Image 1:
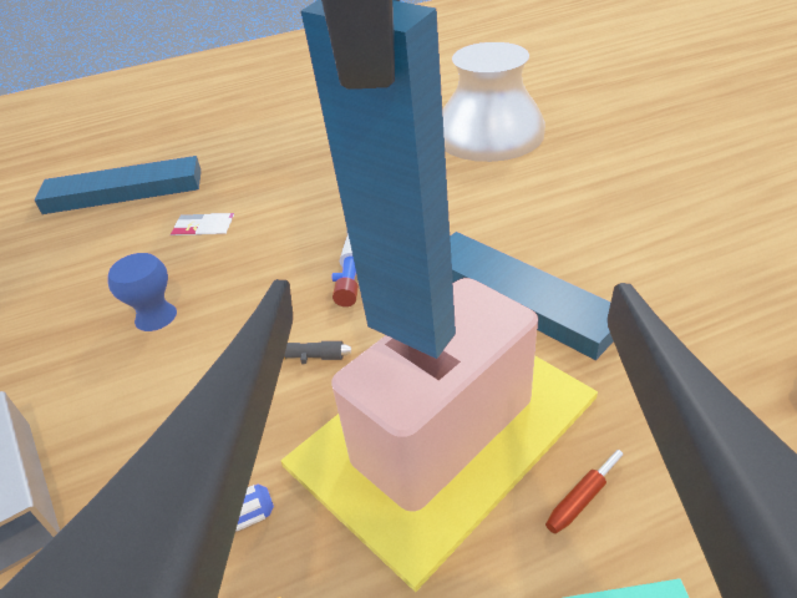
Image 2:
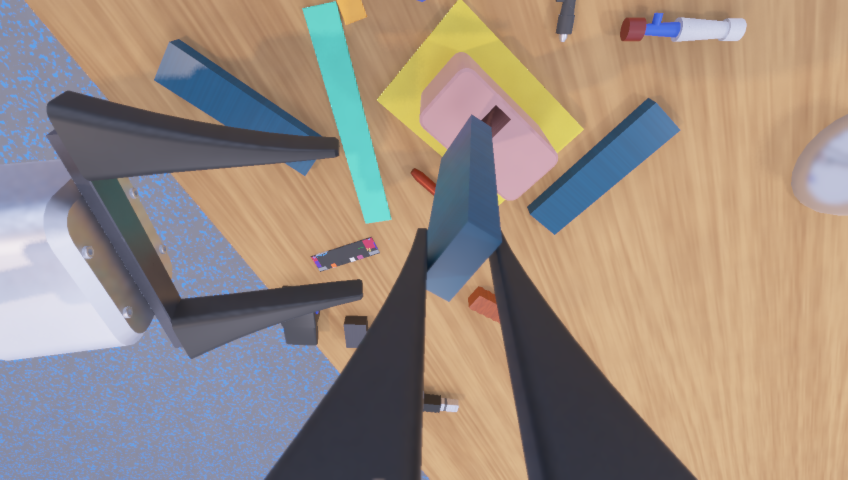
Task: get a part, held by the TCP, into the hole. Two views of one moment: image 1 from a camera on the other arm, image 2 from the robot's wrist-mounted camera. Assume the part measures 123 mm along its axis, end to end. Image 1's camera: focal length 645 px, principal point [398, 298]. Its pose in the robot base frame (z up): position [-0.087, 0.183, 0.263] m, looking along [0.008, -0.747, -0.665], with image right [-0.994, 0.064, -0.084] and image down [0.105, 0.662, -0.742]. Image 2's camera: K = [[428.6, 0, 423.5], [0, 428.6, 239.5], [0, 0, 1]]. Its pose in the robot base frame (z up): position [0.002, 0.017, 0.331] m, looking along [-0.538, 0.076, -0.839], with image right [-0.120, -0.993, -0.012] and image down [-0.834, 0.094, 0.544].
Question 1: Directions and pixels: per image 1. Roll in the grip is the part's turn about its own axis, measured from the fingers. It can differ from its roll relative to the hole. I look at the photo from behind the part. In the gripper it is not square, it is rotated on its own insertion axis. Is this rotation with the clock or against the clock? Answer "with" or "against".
with
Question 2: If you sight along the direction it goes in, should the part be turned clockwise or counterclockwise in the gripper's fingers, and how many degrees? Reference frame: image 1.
Counterclockwise, 31.5 degrees
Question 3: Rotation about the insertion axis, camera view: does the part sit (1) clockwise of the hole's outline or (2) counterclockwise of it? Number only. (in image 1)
2
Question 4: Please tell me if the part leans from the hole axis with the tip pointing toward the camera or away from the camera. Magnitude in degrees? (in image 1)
away, 5.1°
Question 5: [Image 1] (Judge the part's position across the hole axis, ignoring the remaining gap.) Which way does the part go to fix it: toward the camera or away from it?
Away from the camera, 14 mm.
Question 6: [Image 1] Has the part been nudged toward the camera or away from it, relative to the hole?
Toward it
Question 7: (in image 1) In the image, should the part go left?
No
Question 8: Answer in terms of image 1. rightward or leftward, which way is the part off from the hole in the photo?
leftward
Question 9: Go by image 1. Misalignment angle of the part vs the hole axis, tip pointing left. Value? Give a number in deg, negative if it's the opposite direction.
-1.3
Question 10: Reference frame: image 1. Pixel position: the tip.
[411, 330]
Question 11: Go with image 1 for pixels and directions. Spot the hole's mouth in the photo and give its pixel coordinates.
[422, 352]
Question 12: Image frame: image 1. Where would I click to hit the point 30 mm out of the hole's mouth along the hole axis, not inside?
[417, 301]
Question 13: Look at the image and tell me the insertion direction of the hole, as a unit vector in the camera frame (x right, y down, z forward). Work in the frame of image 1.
[0.08, 0.74, 0.66]
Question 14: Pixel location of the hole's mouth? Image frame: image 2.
[485, 130]
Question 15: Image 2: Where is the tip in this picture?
[465, 143]
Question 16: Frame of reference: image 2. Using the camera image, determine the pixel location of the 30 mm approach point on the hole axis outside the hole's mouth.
[490, 147]
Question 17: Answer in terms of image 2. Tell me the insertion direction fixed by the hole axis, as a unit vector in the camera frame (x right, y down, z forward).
[0.01, -0.54, 0.84]
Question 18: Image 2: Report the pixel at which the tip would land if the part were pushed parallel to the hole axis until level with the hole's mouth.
[462, 127]
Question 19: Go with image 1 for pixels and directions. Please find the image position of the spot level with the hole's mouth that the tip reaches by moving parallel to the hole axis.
[416, 378]
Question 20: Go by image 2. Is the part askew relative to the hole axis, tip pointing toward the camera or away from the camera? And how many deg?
away, 2.3°
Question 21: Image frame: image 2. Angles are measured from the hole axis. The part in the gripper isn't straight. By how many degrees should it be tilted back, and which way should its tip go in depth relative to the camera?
2.3°, tip toward the camera
